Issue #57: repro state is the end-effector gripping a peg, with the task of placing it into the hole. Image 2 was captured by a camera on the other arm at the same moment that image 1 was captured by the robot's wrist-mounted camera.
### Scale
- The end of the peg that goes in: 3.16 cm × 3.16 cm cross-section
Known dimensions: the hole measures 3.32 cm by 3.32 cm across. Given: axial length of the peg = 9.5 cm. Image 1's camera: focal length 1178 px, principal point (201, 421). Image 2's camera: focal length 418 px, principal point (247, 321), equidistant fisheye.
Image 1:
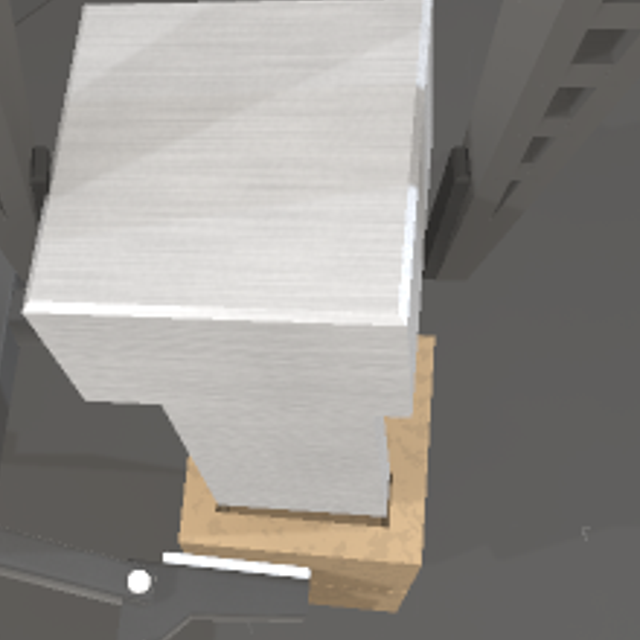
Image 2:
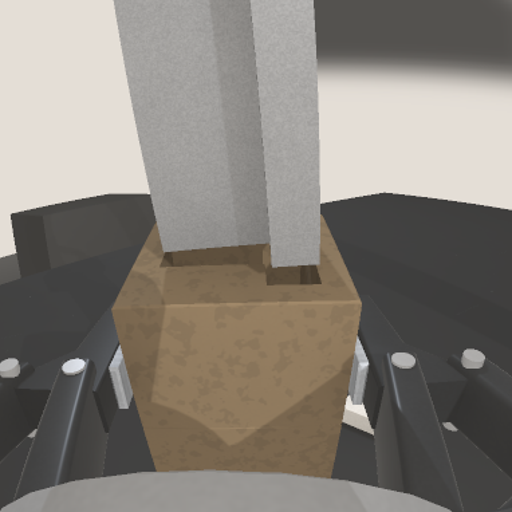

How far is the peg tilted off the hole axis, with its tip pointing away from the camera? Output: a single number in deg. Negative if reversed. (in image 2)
6

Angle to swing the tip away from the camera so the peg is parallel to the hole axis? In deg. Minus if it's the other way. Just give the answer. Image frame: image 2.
-6

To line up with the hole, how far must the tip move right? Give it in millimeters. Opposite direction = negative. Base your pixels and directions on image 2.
-0.3

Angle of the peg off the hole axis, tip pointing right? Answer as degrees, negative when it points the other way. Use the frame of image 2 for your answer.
4

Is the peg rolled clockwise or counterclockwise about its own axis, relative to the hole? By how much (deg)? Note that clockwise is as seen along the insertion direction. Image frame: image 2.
Clockwise, 1°
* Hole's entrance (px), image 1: (308, 436)
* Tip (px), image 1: (309, 431)
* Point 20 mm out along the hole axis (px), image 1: (309, 405)
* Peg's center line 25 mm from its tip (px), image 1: (294, 379)
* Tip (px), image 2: (238, 230)
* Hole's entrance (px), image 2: (237, 249)
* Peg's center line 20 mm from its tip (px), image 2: (228, 143)
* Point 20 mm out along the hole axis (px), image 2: (234, 163)
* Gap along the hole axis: 4.7 mm
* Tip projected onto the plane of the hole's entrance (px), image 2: (239, 249)
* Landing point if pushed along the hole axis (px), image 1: (308, 438)

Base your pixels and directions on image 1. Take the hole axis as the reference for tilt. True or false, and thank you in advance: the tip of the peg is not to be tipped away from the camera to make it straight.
False

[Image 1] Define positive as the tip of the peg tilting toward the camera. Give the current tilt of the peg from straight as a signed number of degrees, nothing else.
4
